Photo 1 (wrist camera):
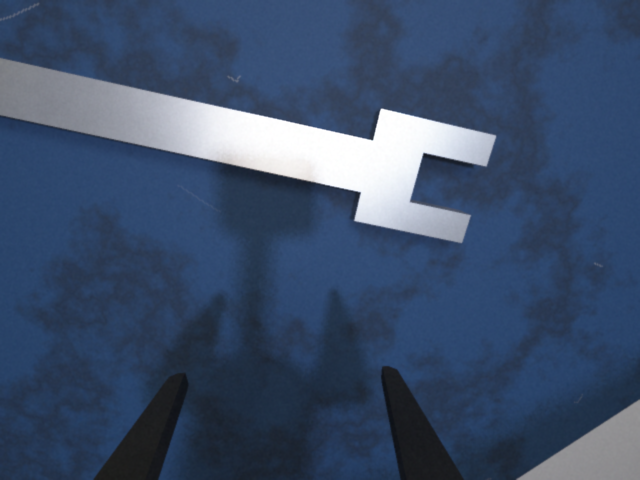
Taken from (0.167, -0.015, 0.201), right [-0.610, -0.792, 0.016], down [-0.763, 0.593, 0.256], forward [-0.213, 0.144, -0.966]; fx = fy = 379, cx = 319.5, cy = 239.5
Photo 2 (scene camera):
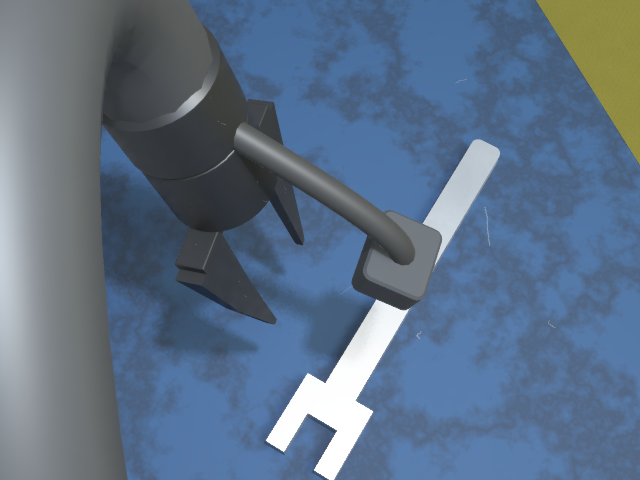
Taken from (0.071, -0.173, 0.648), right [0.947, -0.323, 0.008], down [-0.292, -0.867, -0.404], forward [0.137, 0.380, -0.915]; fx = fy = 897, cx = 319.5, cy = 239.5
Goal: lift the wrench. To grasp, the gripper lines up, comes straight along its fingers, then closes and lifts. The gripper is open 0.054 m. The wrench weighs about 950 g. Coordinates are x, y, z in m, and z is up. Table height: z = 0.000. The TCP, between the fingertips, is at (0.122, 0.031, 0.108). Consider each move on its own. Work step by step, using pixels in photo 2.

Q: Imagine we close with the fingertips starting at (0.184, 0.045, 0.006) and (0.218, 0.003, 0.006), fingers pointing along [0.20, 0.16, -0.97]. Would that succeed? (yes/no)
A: Open fingertips: (361, 289) and (422, 325)
Their height above the table: 0.006 m
Way in: clear.
The fingers overlap it by 0.010 m from their tips.
Width at the pads: 0.024 m
Once gripped, the pads press on it head-on.
Weight: about 950 g
Center of mass: (391, 308)
The pads can hold that.
Answer: yes

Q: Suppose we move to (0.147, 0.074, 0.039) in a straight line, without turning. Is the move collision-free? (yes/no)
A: Path of the gripper's tip: (286, 281) to (302, 253)
Height above the table: 0.108 m to 0.039 m
Nothing is in the way.
Answer: yes

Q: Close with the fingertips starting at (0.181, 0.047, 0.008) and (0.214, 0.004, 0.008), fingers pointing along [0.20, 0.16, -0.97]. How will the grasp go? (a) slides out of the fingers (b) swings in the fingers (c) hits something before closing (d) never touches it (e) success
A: Open fingertips: (357, 287) and (418, 324)
Their height above the table: 0.008 m
Way in: clear.
The fingers overlap it by 0.007 m from their tips.
Width at the pads: 0.024 m
Once gripped, the pads press on it head-on.
Weight: about 950 g
Center of mass: (391, 308)
The pads can hold that.
Answer: e

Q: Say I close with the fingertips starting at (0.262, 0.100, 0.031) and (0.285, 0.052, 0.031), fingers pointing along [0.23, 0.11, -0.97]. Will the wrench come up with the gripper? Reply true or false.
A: Open fingertips: (433, 183) and (486, 229)
Their height above the table: 0.031 m
Way in: clear.
Between the pads: nothing. They close 0.017 m short of it.
Answer: false

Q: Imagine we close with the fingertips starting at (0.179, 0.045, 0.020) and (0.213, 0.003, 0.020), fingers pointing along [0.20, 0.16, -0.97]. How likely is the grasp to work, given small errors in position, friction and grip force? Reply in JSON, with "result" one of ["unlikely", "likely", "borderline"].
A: Open fingertips: (356, 284) and (418, 321)
Their height above the table: 0.020 m
Way in: clear.
Between the pads: nothing. They close 0.005 m short of it.
Answer: {"result": "unlikely"}

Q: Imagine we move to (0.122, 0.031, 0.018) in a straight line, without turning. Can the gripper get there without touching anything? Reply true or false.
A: Path of the gripper's tip: (286, 281) to (289, 325)
Height above the table: 0.108 m to 0.018 m
Nothing is in the way.
Answer: true

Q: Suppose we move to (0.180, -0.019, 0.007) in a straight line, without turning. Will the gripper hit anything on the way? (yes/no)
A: Path of the gripper's tip: (286, 281) to (386, 367)
Height above the table: 0.108 m to 0.007 m
After 0.118 m, a finger hits the wrench at (387, 325).
Answer: yes

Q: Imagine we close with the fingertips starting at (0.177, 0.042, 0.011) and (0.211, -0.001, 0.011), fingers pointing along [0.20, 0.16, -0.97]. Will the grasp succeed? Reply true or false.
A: Open fingertips: (354, 292) and (416, 330)
Their height above the table: 0.011 m
Way in: clear.
The fingers overlap it by 0.004 m from their tips.
Width at the pads: 0.024 m
Once gripped, the pads press on it head-on.
Weight: about 950 g
Center of mass: (391, 308)
The pads can hold that.
Answer: true
